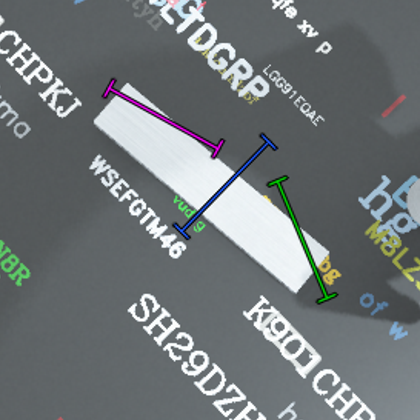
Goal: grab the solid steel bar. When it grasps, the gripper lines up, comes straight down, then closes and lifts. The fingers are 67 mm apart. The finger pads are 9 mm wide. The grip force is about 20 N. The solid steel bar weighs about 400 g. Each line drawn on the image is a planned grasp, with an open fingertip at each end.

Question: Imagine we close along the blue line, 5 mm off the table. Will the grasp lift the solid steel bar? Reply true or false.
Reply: true
